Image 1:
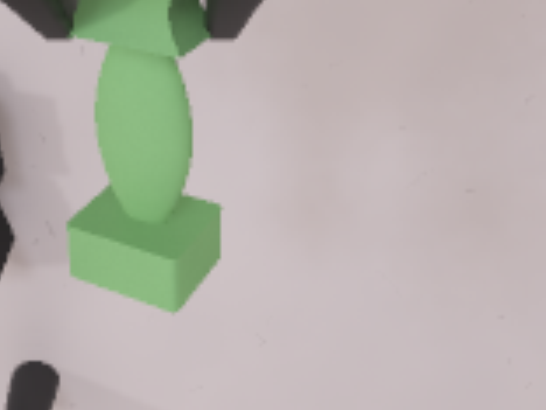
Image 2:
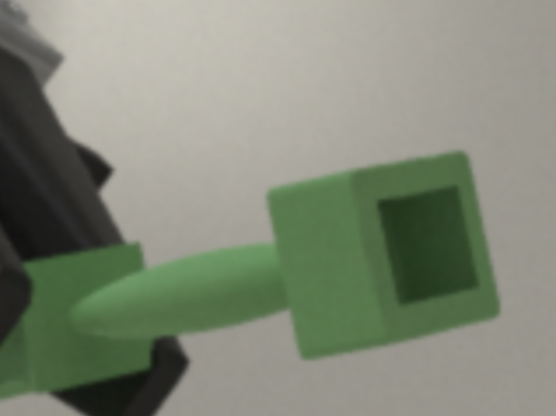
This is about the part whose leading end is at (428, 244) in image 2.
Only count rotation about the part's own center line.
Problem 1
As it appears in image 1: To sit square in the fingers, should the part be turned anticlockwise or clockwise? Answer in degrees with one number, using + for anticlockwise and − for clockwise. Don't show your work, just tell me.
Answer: +27
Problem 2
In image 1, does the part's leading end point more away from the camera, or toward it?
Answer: Away
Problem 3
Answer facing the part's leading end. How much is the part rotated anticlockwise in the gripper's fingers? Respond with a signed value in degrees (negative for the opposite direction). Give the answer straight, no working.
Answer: +27
